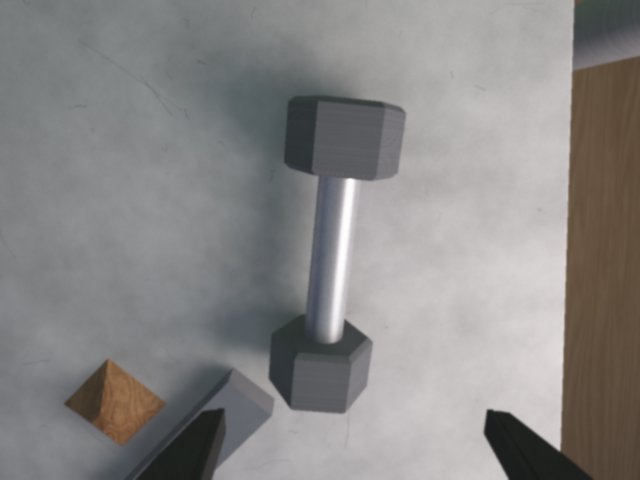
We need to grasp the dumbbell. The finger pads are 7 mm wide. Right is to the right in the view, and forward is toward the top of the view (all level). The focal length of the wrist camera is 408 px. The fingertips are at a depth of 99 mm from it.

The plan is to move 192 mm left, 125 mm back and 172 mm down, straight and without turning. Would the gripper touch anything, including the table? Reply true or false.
true
